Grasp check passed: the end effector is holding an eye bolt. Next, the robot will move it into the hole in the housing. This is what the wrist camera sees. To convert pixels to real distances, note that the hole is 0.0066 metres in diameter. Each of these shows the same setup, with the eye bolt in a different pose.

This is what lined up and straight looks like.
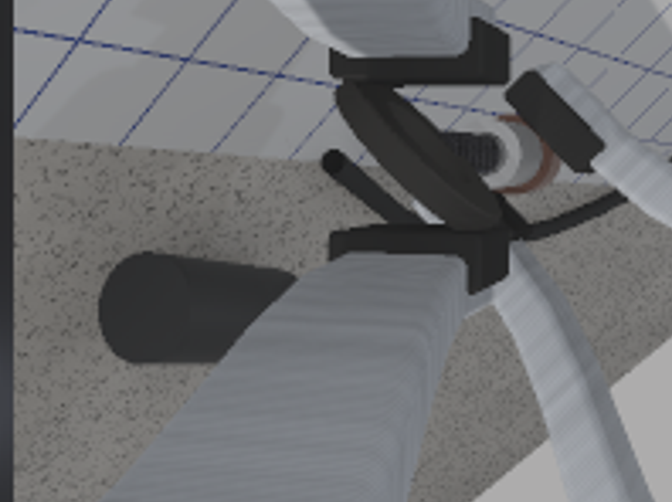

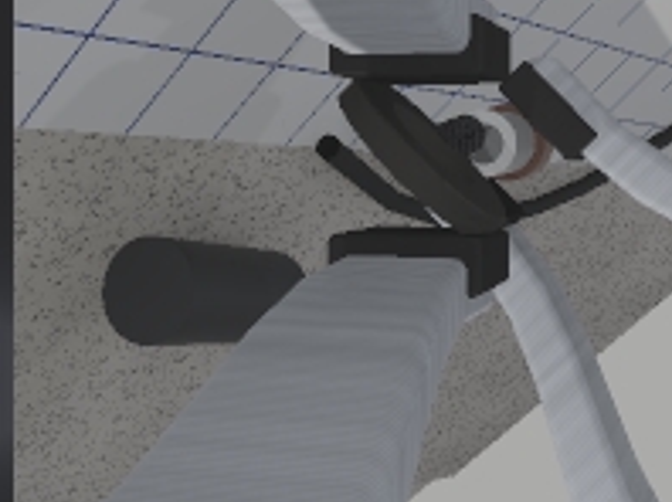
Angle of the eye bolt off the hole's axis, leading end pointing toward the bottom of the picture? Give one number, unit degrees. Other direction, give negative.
-4
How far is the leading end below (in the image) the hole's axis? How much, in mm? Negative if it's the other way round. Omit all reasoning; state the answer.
-2
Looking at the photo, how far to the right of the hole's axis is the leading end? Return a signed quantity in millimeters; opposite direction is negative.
0
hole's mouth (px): (483,143)
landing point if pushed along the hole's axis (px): (481,133)
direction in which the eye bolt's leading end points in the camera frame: [0.18, -0.10, 0.98]

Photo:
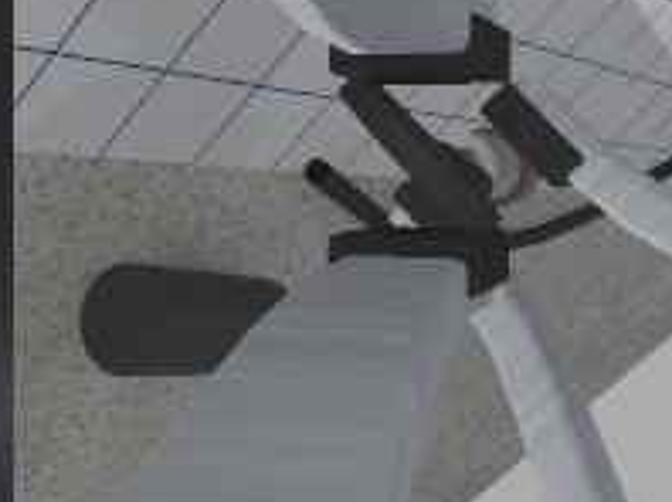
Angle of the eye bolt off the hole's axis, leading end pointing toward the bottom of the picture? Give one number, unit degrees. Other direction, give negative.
+8
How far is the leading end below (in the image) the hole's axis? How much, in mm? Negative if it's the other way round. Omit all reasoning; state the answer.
+3
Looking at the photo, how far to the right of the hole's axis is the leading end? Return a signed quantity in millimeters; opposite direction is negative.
+2
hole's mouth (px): (461,168)
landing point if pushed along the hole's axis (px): (475,186)
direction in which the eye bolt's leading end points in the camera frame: [0.22, 0.11, 0.97]

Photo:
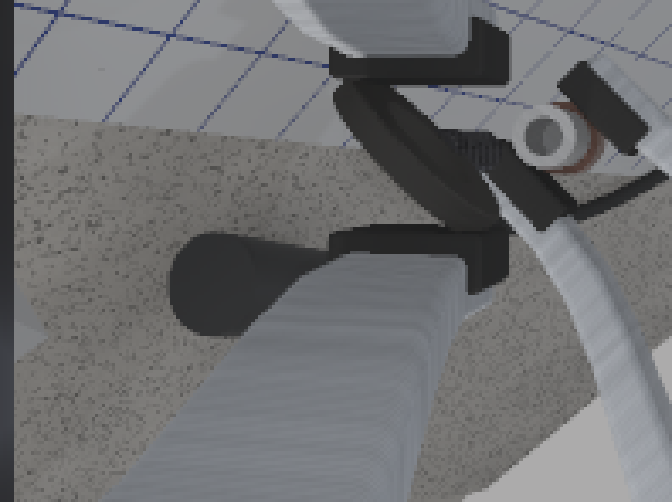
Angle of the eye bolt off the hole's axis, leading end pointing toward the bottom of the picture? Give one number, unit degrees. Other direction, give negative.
-1
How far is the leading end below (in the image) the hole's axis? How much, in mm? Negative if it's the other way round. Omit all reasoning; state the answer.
+3
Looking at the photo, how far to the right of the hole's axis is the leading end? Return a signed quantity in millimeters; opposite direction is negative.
-5
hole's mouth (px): (543,136)
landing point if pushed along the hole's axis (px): (515,151)
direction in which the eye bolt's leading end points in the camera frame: [0.27, -0.03, 0.96]
